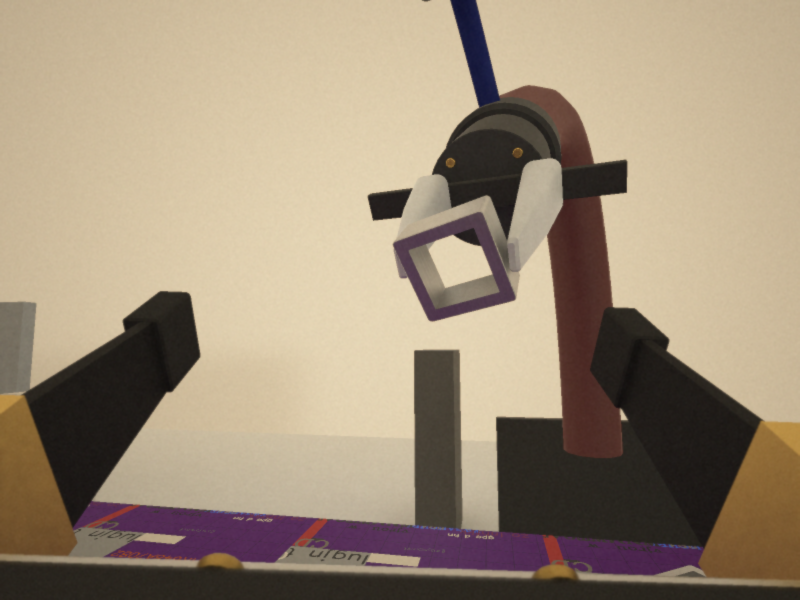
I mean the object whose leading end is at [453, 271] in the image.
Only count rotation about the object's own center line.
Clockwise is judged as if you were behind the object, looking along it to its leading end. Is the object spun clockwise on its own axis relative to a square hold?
Yes
